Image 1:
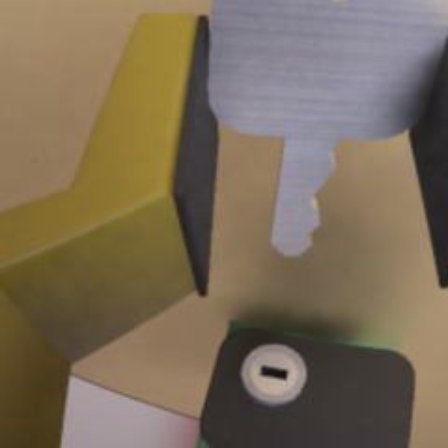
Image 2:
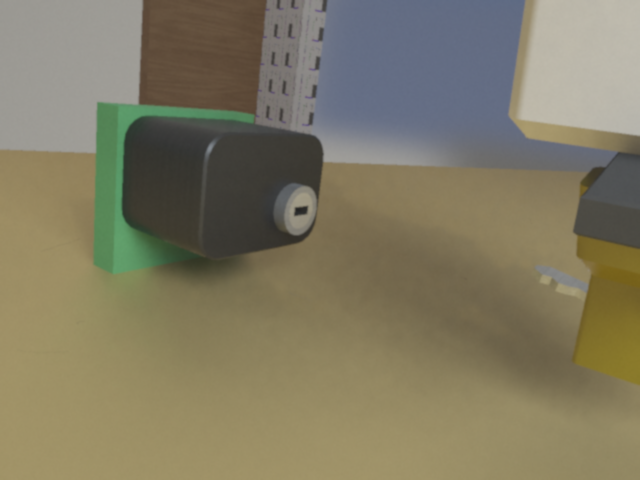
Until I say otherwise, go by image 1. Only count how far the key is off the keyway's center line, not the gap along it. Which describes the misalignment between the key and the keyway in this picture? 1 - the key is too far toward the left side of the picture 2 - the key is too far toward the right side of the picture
1
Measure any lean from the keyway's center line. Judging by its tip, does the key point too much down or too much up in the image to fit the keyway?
down
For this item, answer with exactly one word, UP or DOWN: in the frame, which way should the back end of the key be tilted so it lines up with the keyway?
DOWN
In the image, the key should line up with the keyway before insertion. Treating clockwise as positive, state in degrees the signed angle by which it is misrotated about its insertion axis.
-11°
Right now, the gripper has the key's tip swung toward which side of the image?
Left
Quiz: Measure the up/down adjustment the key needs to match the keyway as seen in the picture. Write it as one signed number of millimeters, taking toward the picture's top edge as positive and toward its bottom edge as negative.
+1.1 mm
